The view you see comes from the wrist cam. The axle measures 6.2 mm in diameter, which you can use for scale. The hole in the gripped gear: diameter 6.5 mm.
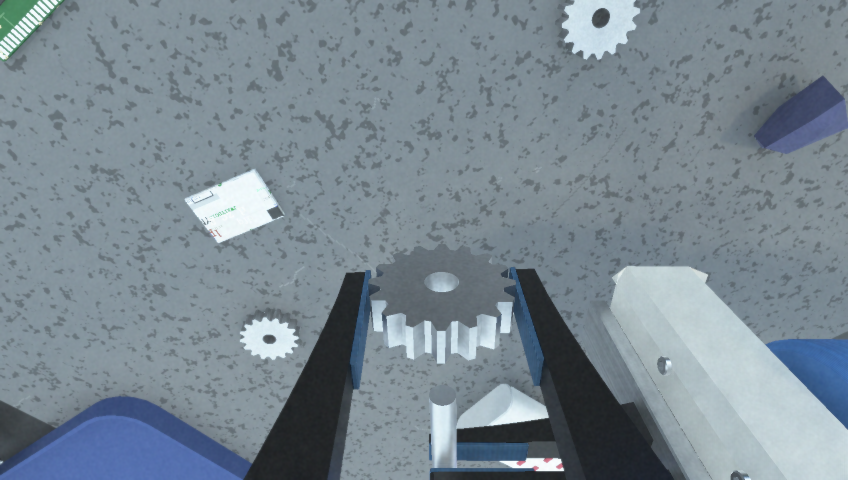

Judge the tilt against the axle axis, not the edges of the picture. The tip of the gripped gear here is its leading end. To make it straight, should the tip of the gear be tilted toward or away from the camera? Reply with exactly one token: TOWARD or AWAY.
TOWARD

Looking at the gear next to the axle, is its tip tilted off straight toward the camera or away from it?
Its tip is tilted off away from the camera.

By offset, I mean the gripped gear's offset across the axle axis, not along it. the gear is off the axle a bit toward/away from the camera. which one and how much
toward, 3 mm

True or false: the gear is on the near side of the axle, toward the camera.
True
